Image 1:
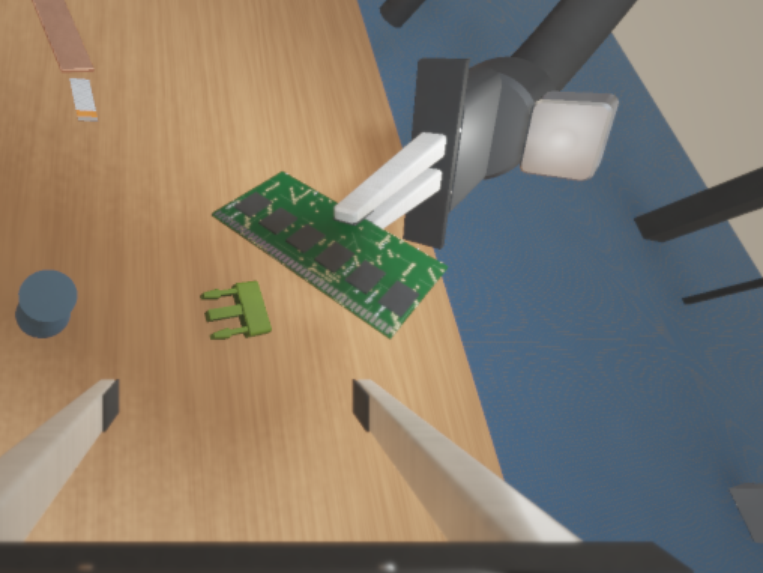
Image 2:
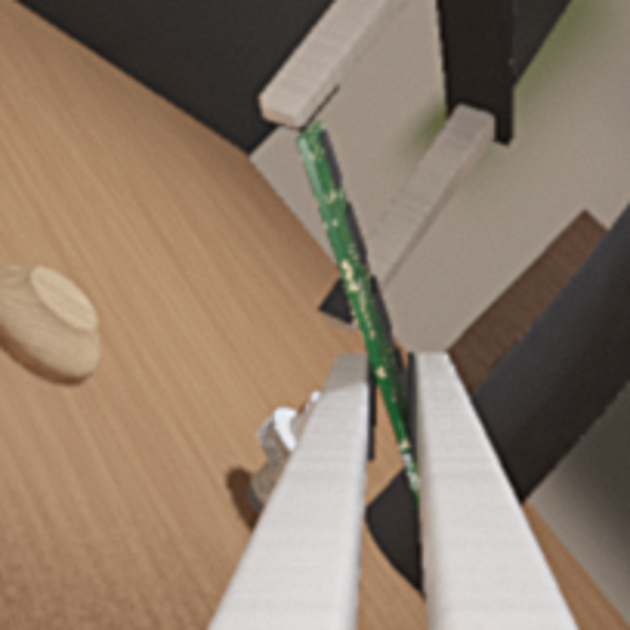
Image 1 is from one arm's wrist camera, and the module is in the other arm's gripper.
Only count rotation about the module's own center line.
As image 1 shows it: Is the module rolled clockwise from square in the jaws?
Yes

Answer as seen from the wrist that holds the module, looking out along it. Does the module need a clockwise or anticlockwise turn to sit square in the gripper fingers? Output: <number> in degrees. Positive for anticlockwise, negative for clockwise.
-18.4

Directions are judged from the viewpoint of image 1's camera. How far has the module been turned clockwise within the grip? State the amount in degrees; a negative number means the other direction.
18.4
